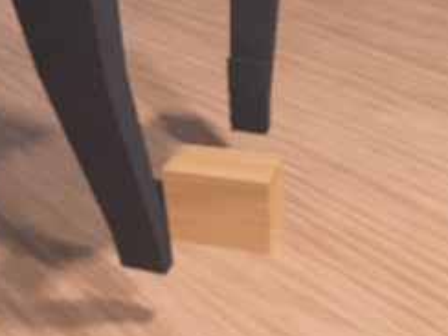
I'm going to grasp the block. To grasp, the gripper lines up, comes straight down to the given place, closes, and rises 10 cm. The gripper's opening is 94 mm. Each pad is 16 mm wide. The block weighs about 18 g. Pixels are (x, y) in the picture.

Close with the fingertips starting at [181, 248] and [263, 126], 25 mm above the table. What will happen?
It's held firmly, and lifts cleanly.
